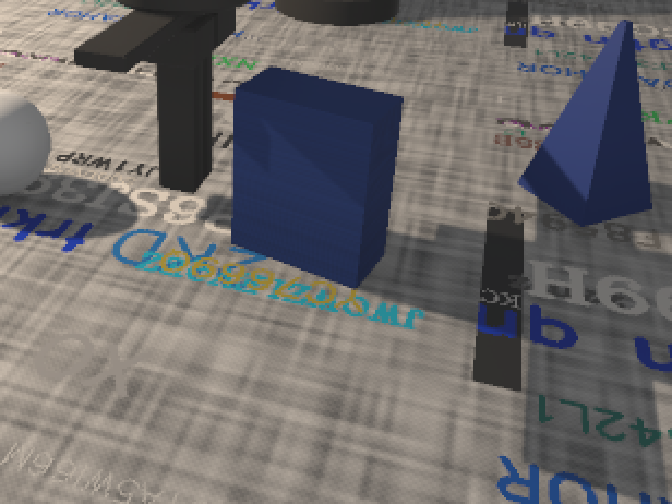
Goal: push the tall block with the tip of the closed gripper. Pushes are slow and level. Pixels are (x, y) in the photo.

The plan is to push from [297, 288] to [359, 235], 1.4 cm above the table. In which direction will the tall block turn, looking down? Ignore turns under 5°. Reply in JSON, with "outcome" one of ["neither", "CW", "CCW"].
{"outcome": "CCW"}
